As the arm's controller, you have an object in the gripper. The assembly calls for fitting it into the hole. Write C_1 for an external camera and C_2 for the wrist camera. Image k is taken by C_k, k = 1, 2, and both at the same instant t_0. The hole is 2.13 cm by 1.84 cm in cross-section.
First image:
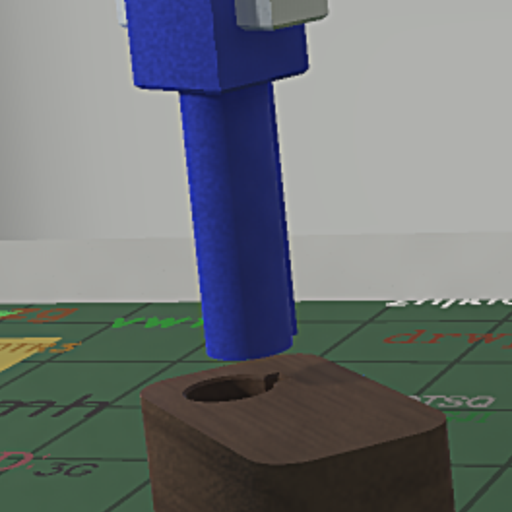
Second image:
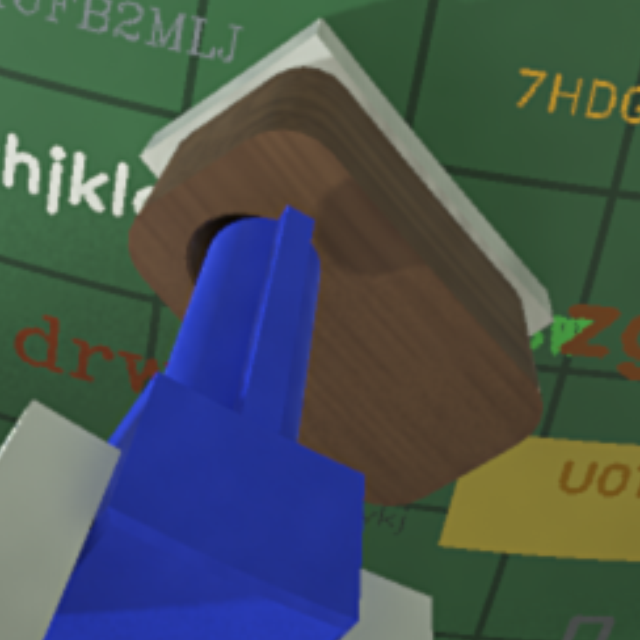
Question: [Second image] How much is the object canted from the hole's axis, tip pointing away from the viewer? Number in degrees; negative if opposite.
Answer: -1
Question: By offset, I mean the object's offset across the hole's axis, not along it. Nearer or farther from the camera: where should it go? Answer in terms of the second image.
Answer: farther
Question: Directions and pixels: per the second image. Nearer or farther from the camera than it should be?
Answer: nearer
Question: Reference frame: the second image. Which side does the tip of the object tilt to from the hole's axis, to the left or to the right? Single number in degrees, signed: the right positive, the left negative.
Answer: -1
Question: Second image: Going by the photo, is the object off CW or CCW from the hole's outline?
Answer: It's off 21° CCW.
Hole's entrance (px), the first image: (229, 387)
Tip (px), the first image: (249, 347)
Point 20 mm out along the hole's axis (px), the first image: (219, 295)
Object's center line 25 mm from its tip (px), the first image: (238, 232)
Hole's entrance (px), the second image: (244, 264)
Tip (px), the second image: (263, 267)
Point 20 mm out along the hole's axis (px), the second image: (225, 321)
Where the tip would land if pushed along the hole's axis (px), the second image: (269, 247)
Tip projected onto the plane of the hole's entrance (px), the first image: (253, 382)
